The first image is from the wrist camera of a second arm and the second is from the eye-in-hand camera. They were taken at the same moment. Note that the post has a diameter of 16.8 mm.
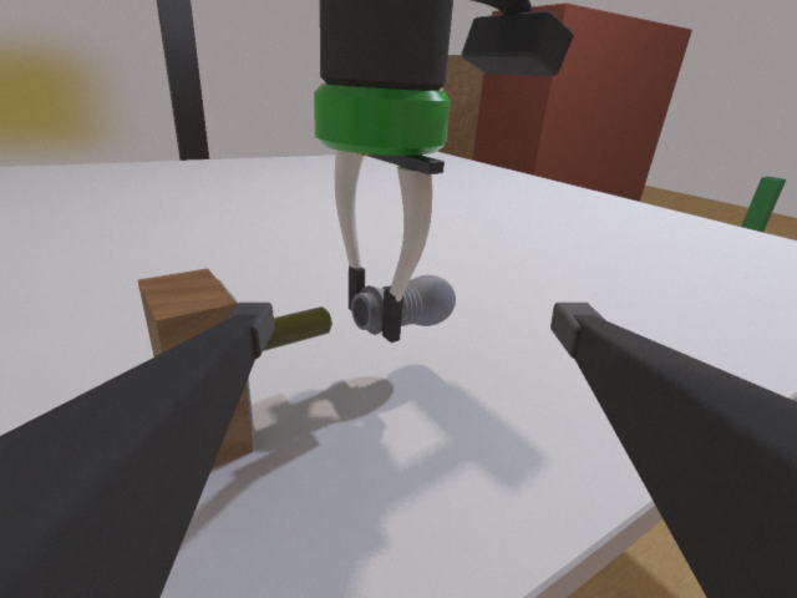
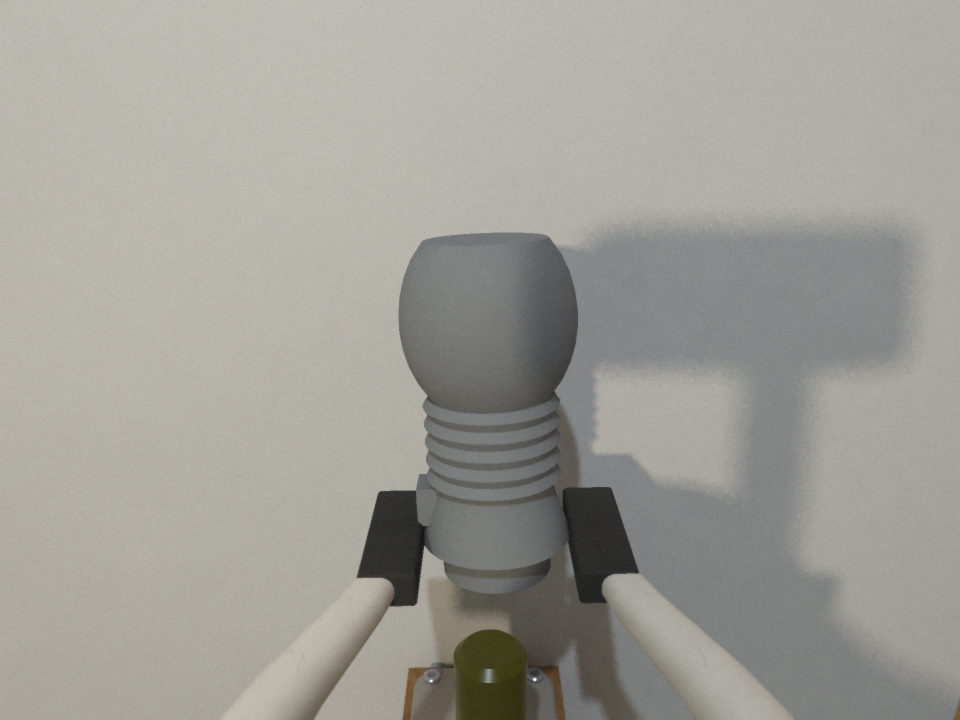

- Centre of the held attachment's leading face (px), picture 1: (360, 312)
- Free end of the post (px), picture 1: (327, 319)
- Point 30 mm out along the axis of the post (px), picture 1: (369, 308)
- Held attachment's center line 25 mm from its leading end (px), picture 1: (392, 306)
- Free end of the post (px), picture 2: (490, 648)
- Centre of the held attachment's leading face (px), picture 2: (497, 565)
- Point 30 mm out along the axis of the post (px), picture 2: (488, 533)
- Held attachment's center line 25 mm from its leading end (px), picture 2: (493, 457)
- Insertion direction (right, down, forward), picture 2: [0.02, 0.94, 0.33]
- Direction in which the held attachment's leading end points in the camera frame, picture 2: [0.04, 0.97, 0.25]
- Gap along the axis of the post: 2.22 cm
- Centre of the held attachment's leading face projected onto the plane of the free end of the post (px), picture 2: (498, 648)
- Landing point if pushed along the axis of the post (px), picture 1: (328, 320)
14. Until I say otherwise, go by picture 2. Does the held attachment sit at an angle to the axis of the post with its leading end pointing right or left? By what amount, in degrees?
1° right
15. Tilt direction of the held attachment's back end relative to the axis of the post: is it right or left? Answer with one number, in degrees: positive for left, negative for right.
1
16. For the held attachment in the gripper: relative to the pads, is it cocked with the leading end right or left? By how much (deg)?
1° right
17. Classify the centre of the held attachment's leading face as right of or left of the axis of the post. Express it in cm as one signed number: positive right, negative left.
0.19
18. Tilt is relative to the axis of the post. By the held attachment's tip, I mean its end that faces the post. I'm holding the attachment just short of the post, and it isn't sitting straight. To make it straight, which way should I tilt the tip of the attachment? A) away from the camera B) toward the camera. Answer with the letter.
A
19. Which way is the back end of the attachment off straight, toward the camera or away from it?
Away from the camera, by 5°.
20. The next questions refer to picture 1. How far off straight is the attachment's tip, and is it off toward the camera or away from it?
4°, toward the camera
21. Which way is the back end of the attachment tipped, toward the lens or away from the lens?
Away from the lens
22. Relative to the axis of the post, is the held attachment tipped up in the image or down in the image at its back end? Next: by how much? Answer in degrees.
4° down
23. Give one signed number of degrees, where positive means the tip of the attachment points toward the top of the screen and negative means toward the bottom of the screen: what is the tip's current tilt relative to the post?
4
